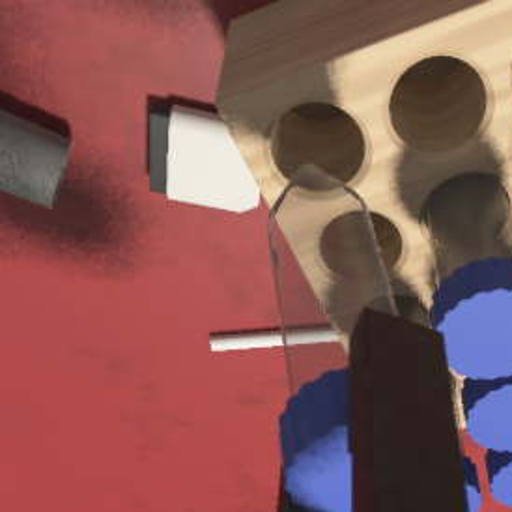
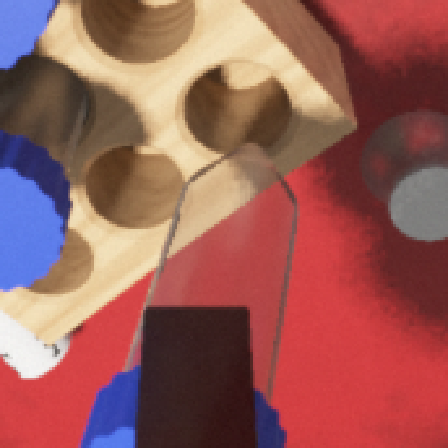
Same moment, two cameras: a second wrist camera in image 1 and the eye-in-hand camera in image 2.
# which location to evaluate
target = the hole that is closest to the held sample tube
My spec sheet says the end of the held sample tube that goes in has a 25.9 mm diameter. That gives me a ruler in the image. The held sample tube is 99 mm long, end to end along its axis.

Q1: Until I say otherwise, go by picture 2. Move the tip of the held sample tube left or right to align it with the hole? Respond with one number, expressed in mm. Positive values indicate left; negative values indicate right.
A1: 3
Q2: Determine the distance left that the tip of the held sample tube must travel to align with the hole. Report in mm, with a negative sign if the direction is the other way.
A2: 3
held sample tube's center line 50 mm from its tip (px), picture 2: (220, 289)
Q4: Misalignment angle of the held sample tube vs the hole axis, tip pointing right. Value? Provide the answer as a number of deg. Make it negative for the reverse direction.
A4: 7
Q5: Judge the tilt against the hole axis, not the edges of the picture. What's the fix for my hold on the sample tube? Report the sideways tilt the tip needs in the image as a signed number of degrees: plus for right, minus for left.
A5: -7°
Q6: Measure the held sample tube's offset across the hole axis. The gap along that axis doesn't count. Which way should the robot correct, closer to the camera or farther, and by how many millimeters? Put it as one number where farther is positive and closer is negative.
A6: -2 mm
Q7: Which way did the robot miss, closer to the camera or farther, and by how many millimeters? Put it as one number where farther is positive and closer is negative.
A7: +2 mm
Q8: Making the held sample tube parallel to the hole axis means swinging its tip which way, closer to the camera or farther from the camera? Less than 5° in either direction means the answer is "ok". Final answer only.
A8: ok
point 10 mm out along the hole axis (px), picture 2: (237, 133)
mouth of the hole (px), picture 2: (237, 114)
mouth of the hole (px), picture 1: (318, 152)
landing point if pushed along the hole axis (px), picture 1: (308, 141)
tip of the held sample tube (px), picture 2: (251, 155)
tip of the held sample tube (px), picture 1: (308, 174)
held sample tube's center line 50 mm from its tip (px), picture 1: (334, 298)
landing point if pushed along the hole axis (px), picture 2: (251, 122)
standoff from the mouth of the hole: 17 mm
